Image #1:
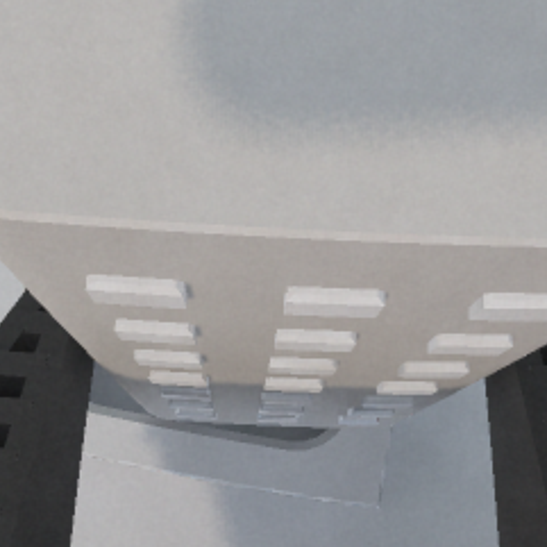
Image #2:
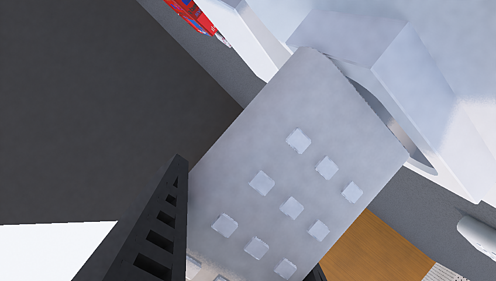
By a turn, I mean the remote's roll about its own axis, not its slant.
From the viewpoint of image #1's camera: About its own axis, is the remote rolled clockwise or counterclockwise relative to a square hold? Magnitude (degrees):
1° clockwise
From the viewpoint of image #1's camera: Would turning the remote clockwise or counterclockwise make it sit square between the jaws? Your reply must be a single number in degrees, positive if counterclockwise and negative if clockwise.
1
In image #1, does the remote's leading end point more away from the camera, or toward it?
away
